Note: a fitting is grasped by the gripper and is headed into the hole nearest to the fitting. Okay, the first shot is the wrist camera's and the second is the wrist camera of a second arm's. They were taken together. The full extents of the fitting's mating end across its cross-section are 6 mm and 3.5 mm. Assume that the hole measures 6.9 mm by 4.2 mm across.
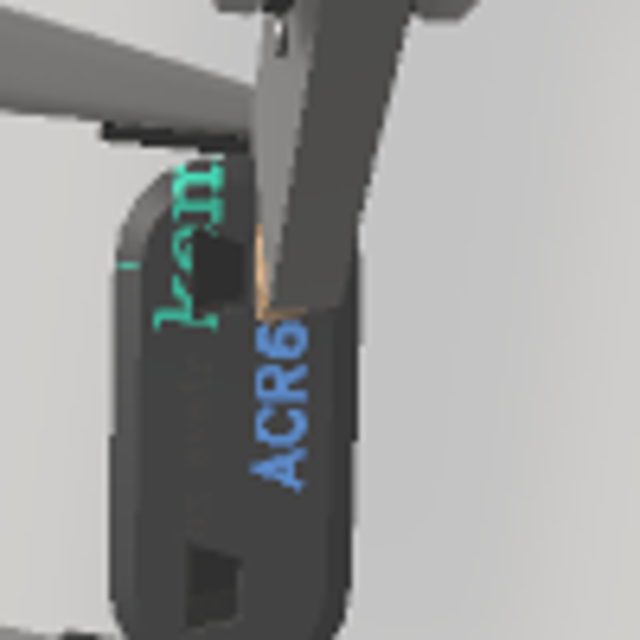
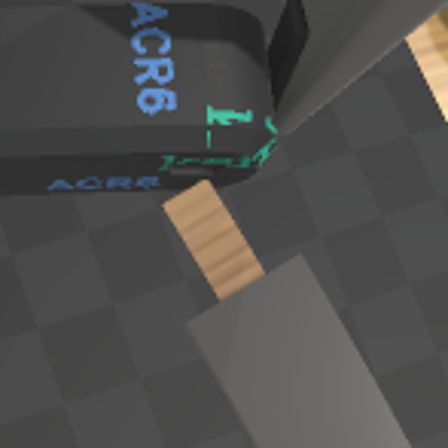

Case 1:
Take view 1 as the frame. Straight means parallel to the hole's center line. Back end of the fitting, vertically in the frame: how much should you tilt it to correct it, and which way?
28°, down
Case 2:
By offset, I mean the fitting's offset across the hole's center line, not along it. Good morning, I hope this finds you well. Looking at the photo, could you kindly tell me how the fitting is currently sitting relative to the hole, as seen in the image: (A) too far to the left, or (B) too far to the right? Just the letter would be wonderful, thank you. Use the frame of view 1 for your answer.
B
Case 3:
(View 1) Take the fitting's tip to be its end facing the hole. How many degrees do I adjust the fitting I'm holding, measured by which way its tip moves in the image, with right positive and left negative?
2°
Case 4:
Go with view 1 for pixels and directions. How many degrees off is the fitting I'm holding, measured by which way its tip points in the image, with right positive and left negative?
-2°
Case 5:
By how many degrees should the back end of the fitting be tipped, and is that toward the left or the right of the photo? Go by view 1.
2°, toward the left.
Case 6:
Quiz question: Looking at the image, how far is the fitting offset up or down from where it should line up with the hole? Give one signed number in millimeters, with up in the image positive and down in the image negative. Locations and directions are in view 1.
-1 mm
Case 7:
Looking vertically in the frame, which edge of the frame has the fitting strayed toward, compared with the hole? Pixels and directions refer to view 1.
The bottom edge
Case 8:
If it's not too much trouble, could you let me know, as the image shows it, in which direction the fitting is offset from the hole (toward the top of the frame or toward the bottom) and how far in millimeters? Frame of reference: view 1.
Toward the bottom of the frame, 1 mm
